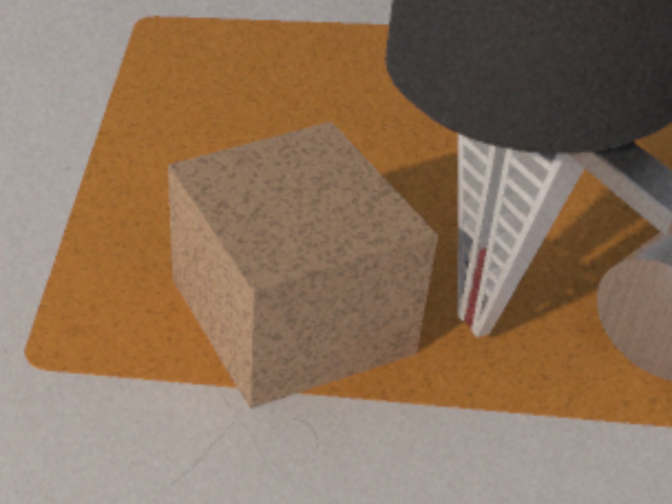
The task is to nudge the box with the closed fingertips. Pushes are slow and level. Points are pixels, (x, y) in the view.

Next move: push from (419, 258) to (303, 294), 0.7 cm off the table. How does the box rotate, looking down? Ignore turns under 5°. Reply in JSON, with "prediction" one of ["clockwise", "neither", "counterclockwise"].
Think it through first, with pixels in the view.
In the view, it goes mostly left.
The center of mass is at (292, 259). Projected to the push's height, it's at (289, 298).
The push's line passes through the center of mass.
Pushing left, through the center of mass, slides it with almost no turn.
Answer: {"prediction": "neither"}
